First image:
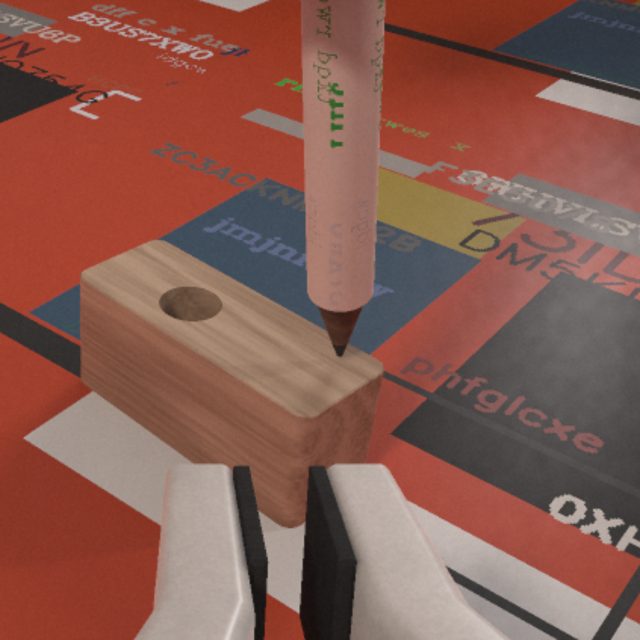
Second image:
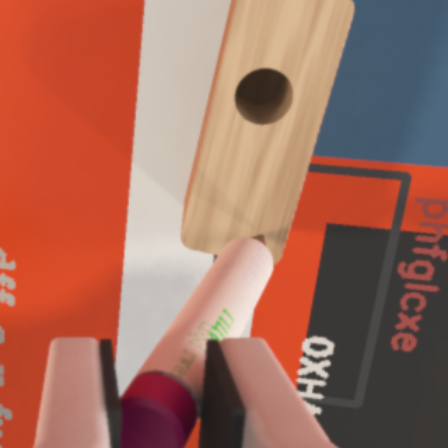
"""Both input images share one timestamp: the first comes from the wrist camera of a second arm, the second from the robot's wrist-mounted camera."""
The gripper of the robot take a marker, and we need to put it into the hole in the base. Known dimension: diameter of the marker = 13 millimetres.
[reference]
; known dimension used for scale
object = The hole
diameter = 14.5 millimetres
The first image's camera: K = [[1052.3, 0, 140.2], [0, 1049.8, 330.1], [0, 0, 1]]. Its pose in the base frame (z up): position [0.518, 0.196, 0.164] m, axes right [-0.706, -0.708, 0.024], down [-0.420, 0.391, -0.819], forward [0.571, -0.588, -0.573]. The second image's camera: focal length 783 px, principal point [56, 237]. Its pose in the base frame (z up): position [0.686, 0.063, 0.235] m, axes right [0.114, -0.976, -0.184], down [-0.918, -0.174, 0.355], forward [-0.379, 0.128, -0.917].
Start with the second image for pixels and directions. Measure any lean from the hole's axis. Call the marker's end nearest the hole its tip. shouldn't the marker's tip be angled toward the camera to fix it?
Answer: yes
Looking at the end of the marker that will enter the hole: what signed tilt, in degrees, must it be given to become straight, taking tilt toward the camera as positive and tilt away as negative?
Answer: 4°
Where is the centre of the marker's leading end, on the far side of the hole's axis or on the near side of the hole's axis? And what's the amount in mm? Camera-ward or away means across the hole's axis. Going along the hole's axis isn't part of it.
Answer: 36.4 mm to the far side
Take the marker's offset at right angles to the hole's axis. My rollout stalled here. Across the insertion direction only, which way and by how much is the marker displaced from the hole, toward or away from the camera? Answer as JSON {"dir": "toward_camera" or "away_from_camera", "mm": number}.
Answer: {"dir": "away_from_camera", "mm": 36.4}
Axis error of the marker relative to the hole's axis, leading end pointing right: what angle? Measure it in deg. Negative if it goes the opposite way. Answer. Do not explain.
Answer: 13
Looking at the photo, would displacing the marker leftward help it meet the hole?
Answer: No
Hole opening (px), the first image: [190, 303]
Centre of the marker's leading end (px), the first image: [339, 354]
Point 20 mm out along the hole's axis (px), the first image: [195, 227]
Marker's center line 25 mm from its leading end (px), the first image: [340, 268]
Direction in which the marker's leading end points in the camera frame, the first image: [0.13, 0.69, 0.71]
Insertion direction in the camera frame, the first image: [-0.02, 0.82, 0.57]
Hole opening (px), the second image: [263, 96]
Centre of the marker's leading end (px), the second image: [261, 236]
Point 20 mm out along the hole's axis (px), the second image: [268, 113]
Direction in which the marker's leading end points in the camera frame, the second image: [0.41, -0.33, 0.85]
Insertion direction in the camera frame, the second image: [0.18, -0.35, 0.92]
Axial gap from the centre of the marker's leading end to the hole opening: 1.5 mm
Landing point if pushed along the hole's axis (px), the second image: [261, 234]
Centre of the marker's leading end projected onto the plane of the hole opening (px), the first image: [338, 360]
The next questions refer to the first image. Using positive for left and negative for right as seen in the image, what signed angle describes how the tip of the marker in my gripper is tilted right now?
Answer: -7°
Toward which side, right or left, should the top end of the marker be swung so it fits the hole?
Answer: right
